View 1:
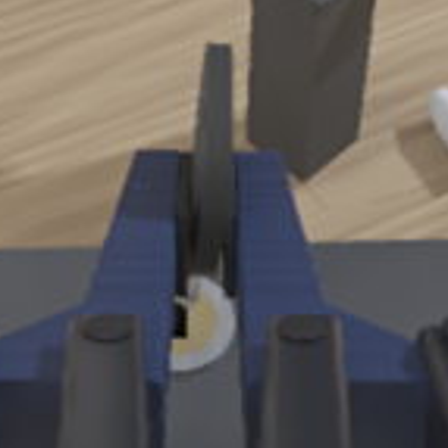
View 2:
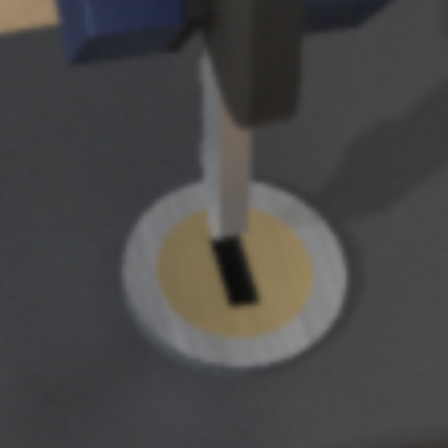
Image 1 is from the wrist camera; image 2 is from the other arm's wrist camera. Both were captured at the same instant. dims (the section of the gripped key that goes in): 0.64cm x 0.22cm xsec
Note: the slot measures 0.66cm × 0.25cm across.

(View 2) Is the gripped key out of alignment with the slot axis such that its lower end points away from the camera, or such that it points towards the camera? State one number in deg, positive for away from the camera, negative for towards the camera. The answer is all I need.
-2

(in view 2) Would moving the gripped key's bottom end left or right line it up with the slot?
right

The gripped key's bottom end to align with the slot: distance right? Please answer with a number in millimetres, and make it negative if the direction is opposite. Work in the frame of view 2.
1

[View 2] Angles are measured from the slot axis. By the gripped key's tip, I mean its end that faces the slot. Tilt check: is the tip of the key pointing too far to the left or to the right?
right

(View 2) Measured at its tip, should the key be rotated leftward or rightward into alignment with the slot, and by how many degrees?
Leftward, 6°
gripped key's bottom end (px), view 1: (188, 300)
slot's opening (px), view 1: (180, 320)
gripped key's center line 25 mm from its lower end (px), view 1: (203, 206)
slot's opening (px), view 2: (234, 270)
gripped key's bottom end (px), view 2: (224, 226)
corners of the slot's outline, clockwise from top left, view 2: (208, 238), (239, 233), (261, 303), (229, 308)
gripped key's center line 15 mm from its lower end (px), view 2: (225, 99)
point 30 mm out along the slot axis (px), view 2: (282, 33)
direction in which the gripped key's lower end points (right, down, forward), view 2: [0.10, 0.53, 0.84]
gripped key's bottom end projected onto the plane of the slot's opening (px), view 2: (216, 268)
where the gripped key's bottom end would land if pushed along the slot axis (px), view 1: (188, 322)

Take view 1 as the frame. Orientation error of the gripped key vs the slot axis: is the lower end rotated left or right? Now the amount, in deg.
5 deg left

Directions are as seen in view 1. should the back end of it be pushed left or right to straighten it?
left
